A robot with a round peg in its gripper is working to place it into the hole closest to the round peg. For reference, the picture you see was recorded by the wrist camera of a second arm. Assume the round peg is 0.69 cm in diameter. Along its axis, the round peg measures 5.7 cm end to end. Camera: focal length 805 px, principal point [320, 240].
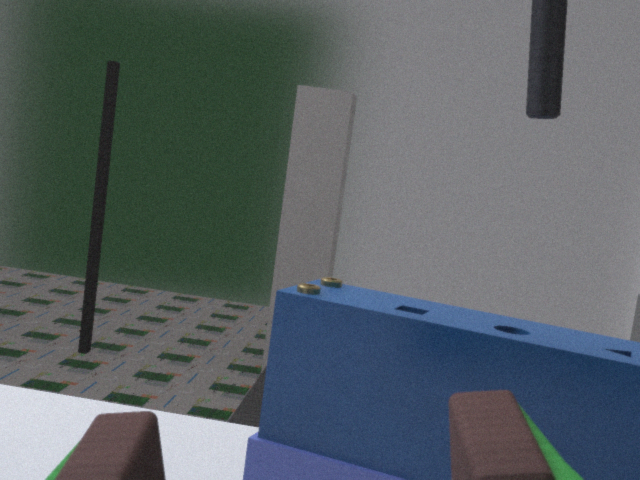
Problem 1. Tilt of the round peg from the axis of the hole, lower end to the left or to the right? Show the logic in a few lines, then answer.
Lower end at [542, 118]
20 mm back along its center line: [548, 17]
If it were straight, that would be at [558, 19]
The difference has a component of 10.1 px to the left
At about 5.09 px/mm, that's 10.1 / 5.09 = 2.0 mm
Its rear end leans asin(2.0 / 20) = 6° that way, so its lower end points to the right
=> Right

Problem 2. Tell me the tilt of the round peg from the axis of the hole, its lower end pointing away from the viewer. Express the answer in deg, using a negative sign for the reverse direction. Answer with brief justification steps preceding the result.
If it were straight, the round peg would be seen about 94° from end-on
It's seen about 86° from end-on
Its rear end leans 94 - 86 = 8° toward the viewer, so its lower end points away from the viewer
=> +8

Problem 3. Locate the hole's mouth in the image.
[511, 330]

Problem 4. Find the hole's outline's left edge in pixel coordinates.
[493, 326]

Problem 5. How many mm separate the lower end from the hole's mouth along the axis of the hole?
44.8 mm

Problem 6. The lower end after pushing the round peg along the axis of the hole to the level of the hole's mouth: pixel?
[508, 328]

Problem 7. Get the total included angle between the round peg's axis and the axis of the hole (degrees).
10°
